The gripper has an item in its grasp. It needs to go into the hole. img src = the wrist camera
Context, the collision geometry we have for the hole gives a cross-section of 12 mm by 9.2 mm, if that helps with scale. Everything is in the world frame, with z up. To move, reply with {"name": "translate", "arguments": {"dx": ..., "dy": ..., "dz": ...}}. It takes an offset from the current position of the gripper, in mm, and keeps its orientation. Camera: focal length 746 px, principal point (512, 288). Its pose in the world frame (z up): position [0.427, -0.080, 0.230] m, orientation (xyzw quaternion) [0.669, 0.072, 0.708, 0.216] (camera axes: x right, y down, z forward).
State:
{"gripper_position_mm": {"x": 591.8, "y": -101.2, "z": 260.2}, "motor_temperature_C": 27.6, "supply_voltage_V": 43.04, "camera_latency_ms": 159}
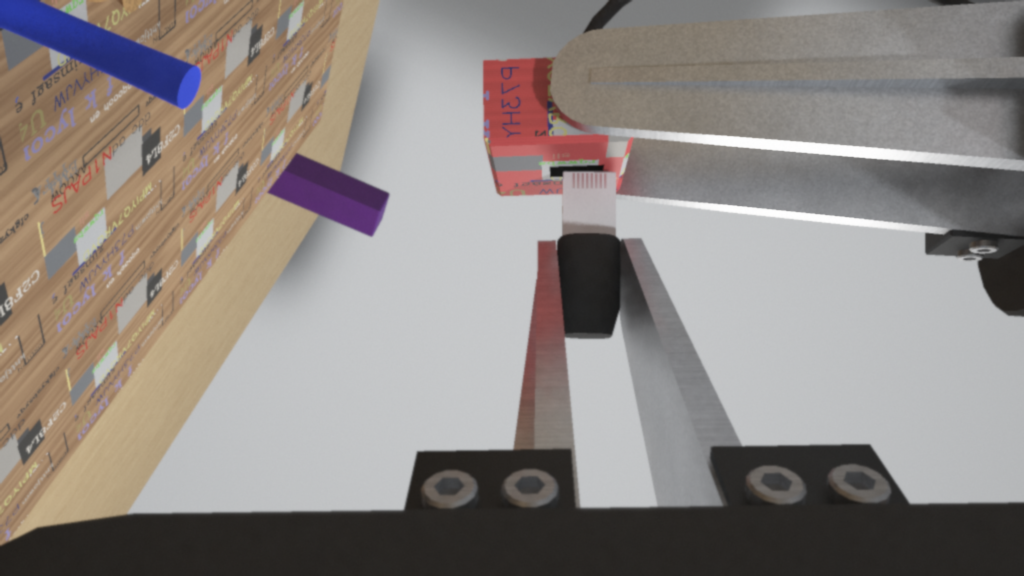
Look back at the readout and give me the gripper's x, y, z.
{"x": 591.8, "y": -101.2, "z": 260.2}
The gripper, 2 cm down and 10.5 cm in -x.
{"name": "translate", "arguments": {"dx": -105.0, "dy": 0.0, "dz": -20.0}}
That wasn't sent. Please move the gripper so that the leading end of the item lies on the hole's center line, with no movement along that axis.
{"name": "translate", "arguments": {"dx": -1.2, "dy": -0.7, "dz": -2.8}}
